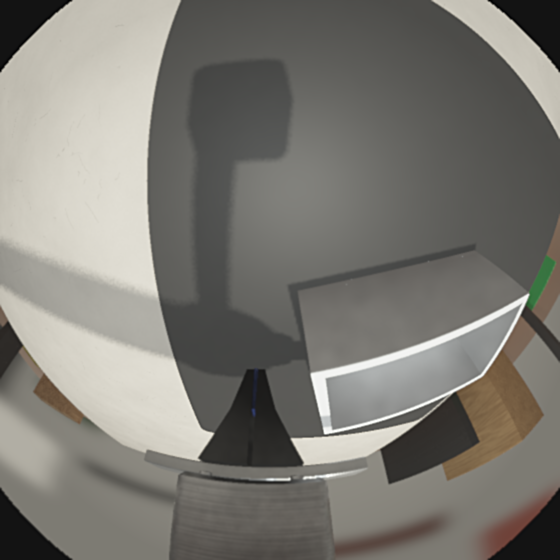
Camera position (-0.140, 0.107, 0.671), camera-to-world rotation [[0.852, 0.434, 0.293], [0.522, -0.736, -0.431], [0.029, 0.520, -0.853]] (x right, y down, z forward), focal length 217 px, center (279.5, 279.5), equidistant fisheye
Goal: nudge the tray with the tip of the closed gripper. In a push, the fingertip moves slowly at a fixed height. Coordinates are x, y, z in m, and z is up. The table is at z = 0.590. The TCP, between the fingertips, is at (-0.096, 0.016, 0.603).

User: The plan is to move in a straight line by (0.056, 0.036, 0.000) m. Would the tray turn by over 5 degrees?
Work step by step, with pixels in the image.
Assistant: The push goes from (256, 372) to (373, 363).
In the image, it goes mostly right.
The center of mass is at (411, 338). Projected to the push's height, it's at (407, 333).
The push's line passes below the center of mass.
Pushing right, below the center of mass, turns it counterclockwise.
Answer: Yes
